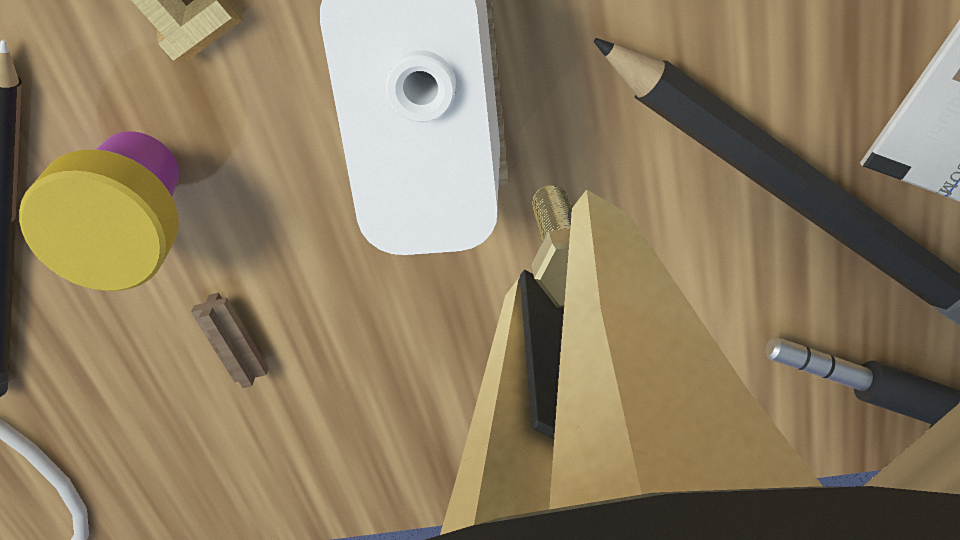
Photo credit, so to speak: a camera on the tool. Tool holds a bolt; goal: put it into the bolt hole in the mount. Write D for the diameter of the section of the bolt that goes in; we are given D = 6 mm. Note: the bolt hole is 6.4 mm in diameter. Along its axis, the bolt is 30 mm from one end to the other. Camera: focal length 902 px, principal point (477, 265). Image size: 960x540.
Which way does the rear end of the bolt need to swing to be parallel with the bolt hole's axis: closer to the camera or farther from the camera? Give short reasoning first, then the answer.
Tip at (550, 201)
20 mm back along its center line: (565, 247)
If it were straight, that would be at (554, 261)
The difference has a component of 14.9 px closer to the camera
At about 6.19 px/mm, that's 14.9 / 6.19 = 2.4 mm
Its rear end leans asin(2.4 / 20) = 7° that way, so its tip points farther from the camera
So: Farther
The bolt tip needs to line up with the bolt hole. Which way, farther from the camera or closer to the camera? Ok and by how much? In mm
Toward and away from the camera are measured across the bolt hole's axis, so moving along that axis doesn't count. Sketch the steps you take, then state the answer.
Tip at (550, 201), bolt hole at (420, 90)
Gap along the axis ≈ 22.8 mm
Pushed straight in, it lands at (546, 148)
Its miss has a component of 45.7 px farther from the camera
Scale that way ≈ 5.22 px/mm
Offset = 45.7 / 5.22 = 8.8 mm
So: Closer, 8.8 mm
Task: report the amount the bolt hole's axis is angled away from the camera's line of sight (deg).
19 degrees
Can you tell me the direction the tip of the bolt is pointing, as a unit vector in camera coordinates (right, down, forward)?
[-0.04, -0.39, 0.92]
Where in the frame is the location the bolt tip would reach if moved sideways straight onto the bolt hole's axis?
(406, 137)
